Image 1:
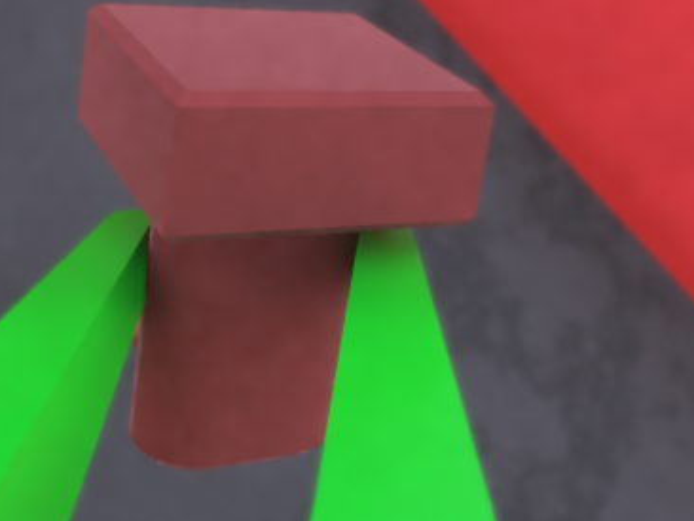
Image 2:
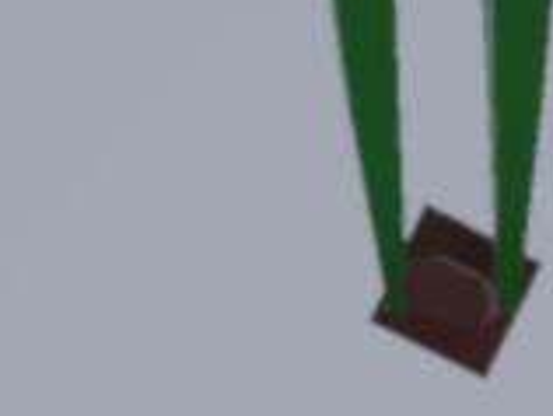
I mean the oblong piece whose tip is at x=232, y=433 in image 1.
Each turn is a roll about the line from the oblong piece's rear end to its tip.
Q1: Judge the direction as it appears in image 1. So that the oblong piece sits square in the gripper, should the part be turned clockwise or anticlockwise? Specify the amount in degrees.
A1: 29° clockwise
